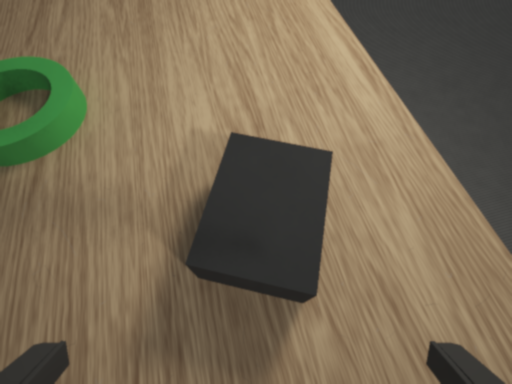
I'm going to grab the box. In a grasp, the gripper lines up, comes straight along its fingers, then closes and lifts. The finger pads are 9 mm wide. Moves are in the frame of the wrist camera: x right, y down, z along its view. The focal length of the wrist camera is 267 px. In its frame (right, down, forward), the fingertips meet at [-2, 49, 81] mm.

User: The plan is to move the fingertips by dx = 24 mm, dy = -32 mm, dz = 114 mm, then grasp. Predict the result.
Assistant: A finger hits the box on the way in.
